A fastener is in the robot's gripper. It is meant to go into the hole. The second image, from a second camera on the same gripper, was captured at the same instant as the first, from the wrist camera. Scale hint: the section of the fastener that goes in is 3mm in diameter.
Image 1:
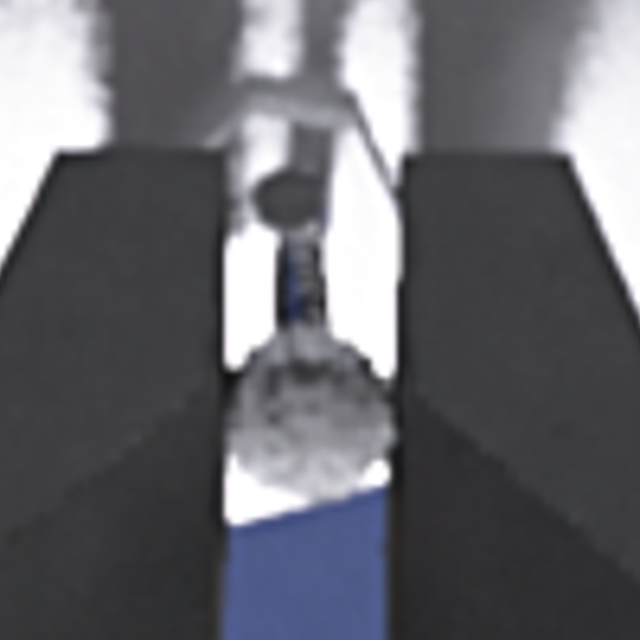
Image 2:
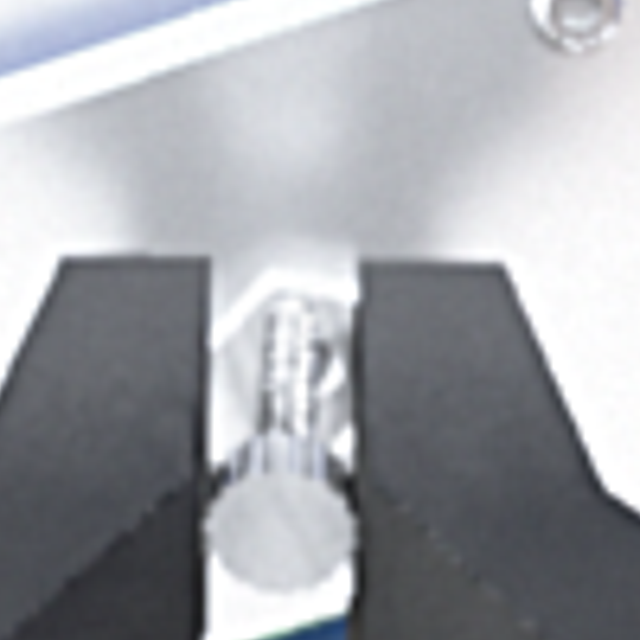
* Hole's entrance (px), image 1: (287, 203)
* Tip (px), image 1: (299, 255)
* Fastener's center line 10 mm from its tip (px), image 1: (303, 352)
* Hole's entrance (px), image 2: (302, 365)
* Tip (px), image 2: (292, 322)
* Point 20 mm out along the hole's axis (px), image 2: (304, 596)
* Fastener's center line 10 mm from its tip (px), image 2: (285, 438)
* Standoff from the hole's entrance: 0.3 mm
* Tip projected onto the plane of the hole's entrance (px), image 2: (292, 319)
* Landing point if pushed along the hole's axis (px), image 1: (299, 252)

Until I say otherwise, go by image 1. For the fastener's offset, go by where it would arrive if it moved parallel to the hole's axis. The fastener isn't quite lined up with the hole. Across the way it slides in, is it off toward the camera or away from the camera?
away

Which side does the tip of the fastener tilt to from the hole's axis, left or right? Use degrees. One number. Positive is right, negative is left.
-2

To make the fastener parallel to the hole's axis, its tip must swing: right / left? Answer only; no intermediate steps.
Right

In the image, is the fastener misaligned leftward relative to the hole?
No

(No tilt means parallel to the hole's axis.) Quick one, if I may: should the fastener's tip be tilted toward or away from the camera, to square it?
Toward

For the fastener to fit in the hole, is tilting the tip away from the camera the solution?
No
